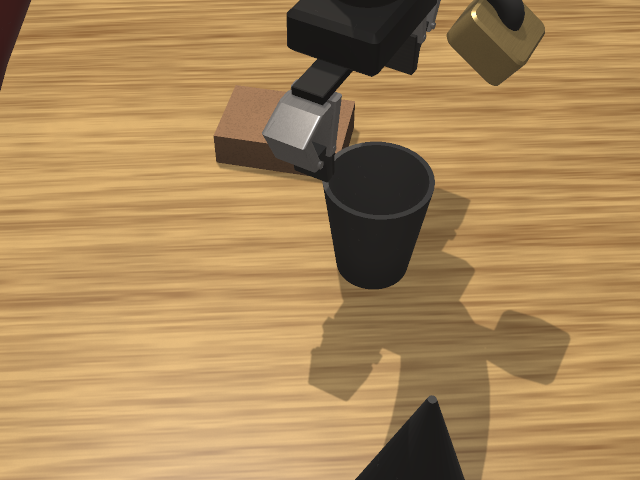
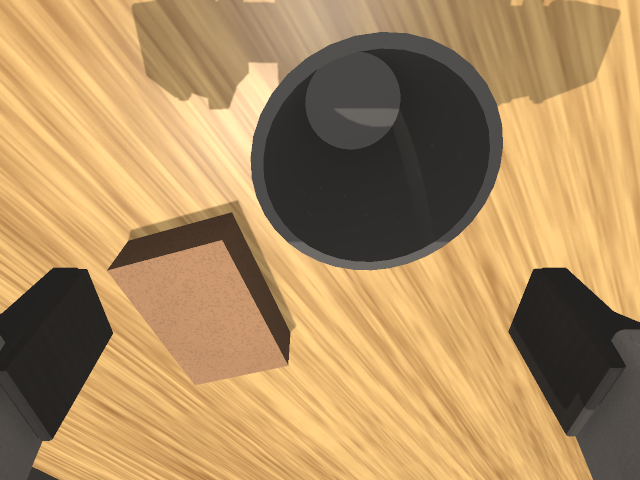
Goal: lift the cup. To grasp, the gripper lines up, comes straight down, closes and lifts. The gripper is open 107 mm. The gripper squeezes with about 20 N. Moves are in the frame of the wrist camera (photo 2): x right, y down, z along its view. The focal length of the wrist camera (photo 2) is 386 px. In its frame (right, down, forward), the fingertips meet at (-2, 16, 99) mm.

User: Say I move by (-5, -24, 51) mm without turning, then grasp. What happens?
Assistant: It slips out as the fingers close.

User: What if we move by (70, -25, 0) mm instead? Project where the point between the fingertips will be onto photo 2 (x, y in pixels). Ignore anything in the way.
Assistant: (585, 204)

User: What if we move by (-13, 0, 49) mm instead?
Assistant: (281, 281)
